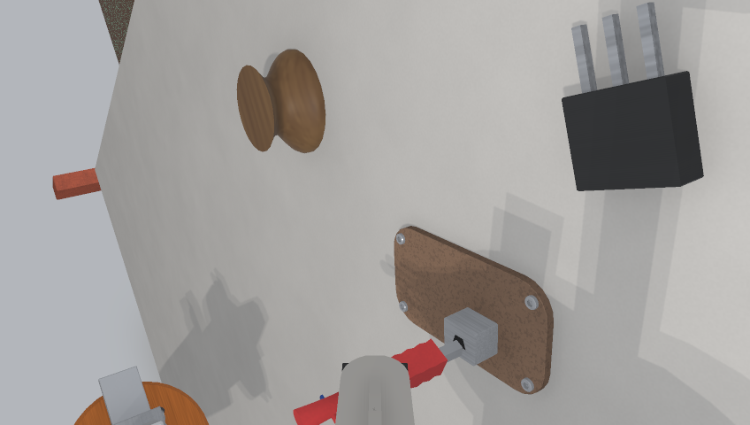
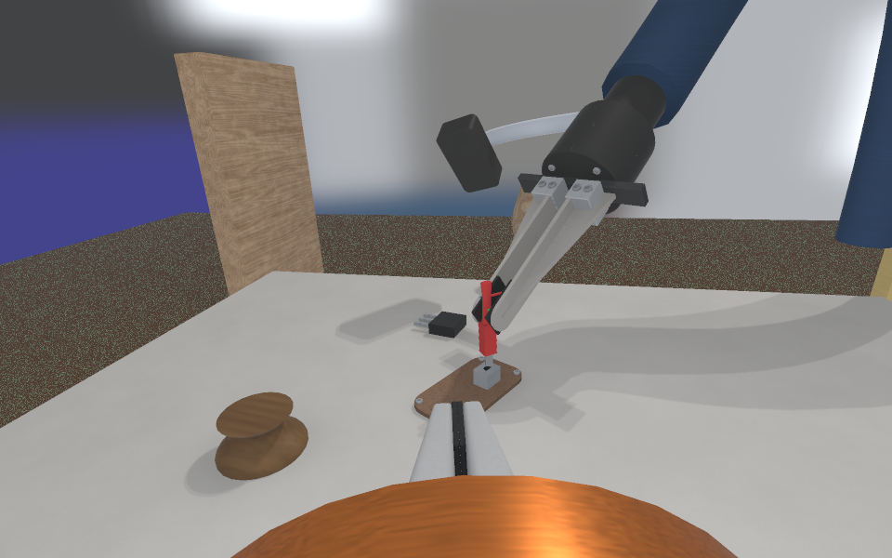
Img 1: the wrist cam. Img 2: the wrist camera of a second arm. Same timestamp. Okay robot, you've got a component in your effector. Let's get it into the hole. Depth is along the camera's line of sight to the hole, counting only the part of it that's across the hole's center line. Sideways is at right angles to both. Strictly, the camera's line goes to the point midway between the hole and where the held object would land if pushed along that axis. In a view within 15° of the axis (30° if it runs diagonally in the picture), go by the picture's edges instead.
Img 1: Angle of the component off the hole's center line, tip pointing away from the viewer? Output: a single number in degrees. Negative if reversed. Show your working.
If it were straight, the component would be seen about 56° from end-on
It's seen about 57° from end-on
Its tail end leans 57 - 56 = 1° away from the viewer, so its tip points toward the viewer
=> -1
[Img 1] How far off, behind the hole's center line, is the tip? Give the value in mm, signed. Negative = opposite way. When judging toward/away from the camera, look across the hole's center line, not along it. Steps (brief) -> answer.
Img 1: tip at (458, 346), hole at (459, 341)
Img 2: tip at (488, 364), hole at (486, 368)
Let g be the gap along the axis, d the offset away from img 1's camera, and s the offset downward in img 1
s ≈ 1.2 mm
In img 1 it looks 0.8 mm out along the axis: 0.82 g + 0.57 d = 0.8
In img 2 it looks 2.2 mm out along the axis: 0.85 g - 0.52 d + 0.05 s = 2.2
Solving: g = 1.8 mm, d = -1.2 mm
=> -1.2
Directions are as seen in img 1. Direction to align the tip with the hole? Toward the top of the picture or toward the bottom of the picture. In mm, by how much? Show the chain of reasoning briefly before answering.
Tip at (458, 346), hole at (459, 341)
Gap along the axis ≈ 1.8 mm
Pushed straight in, it lands at (462, 344)
Its miss has a component of 3.9 px toward the bottom of the picture
Scale that way ≈ 3.25 px/mm
Offset = 3.9 / 3.25 = 1.2 mm
=> Up, 1.2 mm
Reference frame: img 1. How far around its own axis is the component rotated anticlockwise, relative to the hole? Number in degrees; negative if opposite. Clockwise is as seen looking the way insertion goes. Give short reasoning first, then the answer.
Across its tip, its midline runs from (453, 340) to (463, 352)
Matched to the hole, that would run from (453, 342) to (463, 349)
So it's rolled about 24° clockwise
=> -24
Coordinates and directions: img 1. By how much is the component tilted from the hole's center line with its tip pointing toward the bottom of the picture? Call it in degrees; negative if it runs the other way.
1
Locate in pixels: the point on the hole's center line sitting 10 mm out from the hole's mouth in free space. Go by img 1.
(435, 353)
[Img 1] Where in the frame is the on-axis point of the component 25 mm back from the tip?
(393, 376)
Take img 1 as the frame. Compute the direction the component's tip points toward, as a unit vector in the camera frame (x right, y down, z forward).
[0.83, -0.24, 0.50]
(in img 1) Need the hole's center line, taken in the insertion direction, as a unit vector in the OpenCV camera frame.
[0.81, -0.25, 0.52]
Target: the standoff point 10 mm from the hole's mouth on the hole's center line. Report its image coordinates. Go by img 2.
(486, 354)
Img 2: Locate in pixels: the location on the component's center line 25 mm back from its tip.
(487, 329)
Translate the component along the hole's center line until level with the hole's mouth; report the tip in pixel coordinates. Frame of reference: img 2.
(488, 367)
